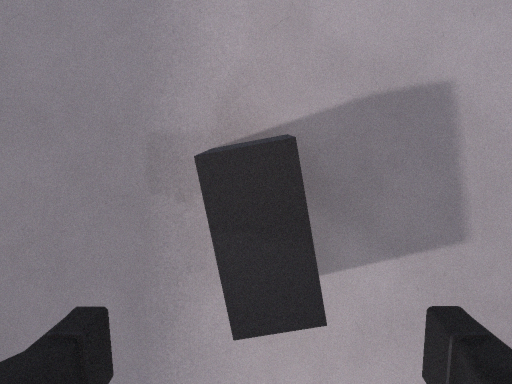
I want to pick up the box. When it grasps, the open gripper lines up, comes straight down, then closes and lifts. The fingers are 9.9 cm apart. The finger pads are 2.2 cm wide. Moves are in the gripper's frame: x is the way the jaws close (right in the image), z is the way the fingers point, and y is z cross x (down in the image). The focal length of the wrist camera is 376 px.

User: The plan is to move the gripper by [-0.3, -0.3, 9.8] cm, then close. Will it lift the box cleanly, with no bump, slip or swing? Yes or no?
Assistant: Yes

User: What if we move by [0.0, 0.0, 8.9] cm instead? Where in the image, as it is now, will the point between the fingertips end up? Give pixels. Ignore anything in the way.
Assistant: [265, 250]

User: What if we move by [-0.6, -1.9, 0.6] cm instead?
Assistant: [246, 278]

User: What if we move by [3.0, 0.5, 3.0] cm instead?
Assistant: [340, 311]

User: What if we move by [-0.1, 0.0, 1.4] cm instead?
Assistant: [262, 320]
